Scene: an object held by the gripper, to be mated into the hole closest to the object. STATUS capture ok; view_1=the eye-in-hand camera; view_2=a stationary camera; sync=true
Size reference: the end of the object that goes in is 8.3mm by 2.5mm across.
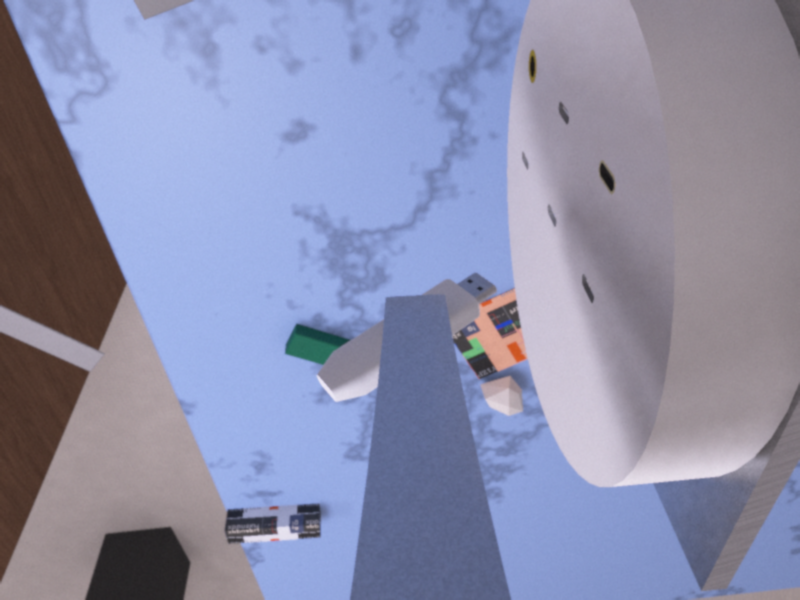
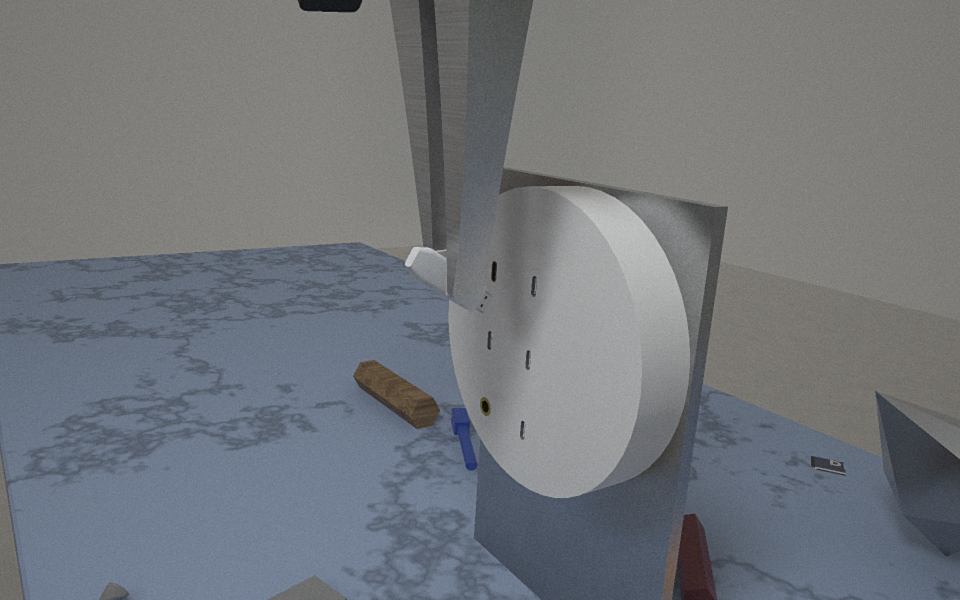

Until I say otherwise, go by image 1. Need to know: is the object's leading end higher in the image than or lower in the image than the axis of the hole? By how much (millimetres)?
Higher, 4 mm
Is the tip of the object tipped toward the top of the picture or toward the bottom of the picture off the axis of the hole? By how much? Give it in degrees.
Up, 26°
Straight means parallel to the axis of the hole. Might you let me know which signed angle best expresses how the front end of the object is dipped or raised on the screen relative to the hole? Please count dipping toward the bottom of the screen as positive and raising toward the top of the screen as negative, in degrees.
-26°
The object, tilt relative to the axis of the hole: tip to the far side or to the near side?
Far side
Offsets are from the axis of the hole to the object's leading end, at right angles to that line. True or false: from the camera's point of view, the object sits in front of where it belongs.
False
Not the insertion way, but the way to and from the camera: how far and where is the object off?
4 mm too far from the camera
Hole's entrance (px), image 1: [587, 288]
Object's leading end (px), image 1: [486, 281]
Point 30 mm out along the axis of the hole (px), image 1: [460, 299]
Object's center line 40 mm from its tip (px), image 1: [348, 373]
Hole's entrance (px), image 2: [534, 286]
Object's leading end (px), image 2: [486, 303]
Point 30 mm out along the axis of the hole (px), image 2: [473, 293]
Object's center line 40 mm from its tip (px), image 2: [422, 263]
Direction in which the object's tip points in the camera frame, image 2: [0.59, 0.37, 0.72]
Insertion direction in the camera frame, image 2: [0.83, -0.09, 0.55]
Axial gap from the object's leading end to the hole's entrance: 23 mm
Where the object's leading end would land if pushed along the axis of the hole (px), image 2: [532, 298]
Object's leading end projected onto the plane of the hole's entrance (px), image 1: [581, 273]
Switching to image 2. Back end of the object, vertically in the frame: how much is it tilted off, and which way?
26°, up
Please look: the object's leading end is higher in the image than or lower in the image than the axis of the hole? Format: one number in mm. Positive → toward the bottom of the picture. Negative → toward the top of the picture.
+5
